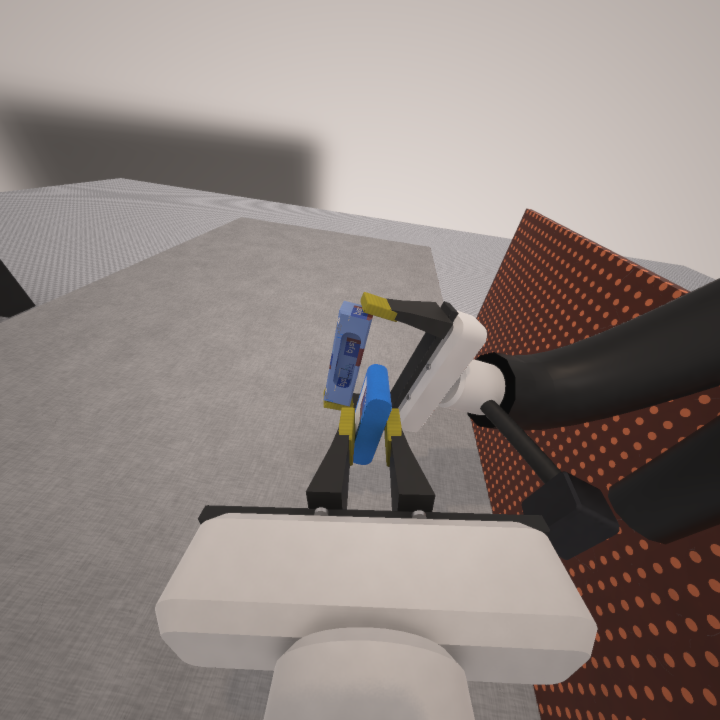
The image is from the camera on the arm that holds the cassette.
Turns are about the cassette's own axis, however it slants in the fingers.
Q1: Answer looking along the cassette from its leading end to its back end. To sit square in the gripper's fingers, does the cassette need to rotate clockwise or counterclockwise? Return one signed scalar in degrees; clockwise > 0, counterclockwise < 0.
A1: 14
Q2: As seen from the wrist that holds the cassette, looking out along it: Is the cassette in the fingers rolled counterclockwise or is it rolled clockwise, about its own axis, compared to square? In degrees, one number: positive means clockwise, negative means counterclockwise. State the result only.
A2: 14
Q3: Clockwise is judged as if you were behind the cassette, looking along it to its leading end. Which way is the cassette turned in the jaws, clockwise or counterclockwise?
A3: Clockwise
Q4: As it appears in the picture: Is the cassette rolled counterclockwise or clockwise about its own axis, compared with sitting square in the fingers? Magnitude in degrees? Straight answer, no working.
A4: Clockwise, 14°
